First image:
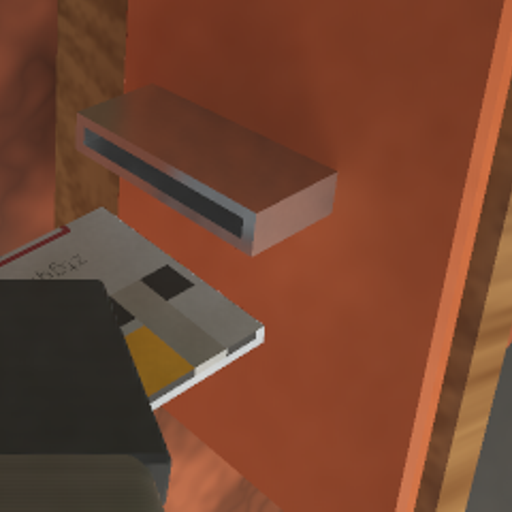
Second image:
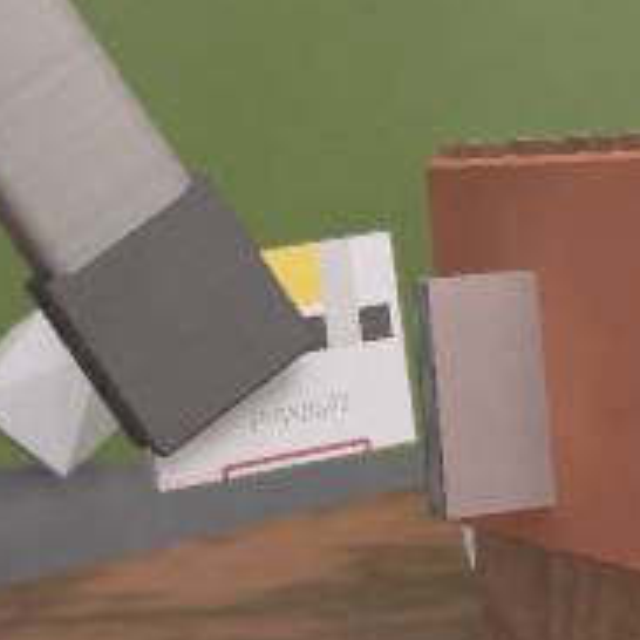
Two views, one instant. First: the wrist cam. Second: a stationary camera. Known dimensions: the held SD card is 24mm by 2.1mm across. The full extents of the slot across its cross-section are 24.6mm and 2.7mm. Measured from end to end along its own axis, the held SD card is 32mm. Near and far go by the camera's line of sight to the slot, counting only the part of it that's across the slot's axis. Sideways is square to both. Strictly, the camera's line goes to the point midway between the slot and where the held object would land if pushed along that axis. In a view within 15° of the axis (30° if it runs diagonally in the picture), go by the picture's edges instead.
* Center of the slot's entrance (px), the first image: (155,177)
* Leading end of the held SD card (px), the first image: (176,266)
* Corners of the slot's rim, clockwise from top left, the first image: (84,126), (243,218), (241,239), (83,144)
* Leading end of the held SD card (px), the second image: (399,335)
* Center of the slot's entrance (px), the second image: (429,399)
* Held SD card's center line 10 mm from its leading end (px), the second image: (321,349)
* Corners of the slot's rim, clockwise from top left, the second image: (416,293), (424,294), (442,505), (433,503)
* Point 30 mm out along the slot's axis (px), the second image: (185,428)
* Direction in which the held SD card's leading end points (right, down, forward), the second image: [0.89, -0.09, 0.44]
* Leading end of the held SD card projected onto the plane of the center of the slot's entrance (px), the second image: (440,330)
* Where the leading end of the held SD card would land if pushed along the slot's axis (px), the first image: (208,250)
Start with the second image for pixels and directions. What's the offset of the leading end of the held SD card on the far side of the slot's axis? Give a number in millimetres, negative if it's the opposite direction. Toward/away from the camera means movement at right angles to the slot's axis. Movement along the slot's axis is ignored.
-6.1
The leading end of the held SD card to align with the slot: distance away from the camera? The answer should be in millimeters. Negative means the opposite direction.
6.1
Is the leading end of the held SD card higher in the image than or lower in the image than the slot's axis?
Higher
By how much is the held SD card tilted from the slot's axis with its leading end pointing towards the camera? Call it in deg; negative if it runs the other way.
-5
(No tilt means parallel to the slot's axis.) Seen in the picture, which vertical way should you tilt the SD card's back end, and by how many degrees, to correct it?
Up, 3°
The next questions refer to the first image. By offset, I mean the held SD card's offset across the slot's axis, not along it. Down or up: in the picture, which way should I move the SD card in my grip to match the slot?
up
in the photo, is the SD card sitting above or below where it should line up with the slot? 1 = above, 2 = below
2
